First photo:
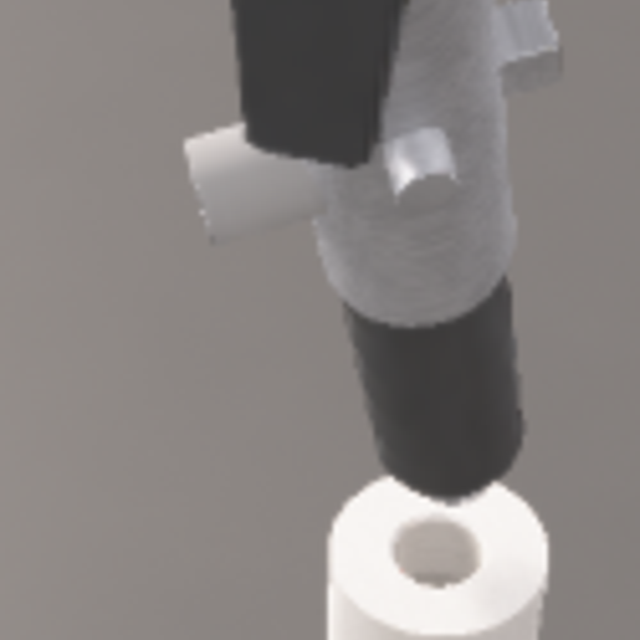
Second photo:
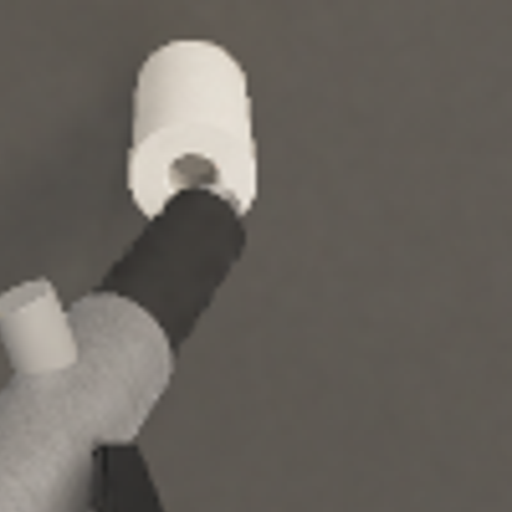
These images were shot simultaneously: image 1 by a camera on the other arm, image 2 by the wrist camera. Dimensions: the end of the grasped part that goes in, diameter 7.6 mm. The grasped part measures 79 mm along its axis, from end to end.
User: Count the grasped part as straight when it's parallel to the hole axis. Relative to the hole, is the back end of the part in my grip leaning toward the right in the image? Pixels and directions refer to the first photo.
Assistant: No

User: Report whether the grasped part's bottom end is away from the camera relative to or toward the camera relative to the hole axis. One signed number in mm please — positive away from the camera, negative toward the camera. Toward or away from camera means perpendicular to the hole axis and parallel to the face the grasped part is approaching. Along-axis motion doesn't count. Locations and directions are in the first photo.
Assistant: +3.7

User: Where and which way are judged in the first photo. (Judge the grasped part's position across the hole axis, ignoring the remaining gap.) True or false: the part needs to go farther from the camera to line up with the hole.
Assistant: False

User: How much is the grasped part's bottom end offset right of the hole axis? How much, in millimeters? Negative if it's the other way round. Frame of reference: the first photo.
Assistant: +0.8

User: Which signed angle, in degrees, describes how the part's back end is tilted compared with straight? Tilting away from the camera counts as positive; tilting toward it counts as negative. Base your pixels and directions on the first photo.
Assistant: -18.9°
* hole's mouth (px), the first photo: (438, 550)
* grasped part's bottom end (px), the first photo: (455, 468)
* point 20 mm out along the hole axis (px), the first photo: (451, 393)
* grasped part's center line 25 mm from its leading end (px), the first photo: (433, 337)
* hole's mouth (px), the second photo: (192, 178)
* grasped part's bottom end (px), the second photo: (218, 206)
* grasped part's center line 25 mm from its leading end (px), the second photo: (160, 286)
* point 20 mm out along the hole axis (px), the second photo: (193, 251)
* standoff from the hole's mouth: 6.9 mm
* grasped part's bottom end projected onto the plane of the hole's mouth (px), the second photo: (216, 182)
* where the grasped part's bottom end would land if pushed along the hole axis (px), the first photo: (450, 520)

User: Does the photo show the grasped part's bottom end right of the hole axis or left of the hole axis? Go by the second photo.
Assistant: right
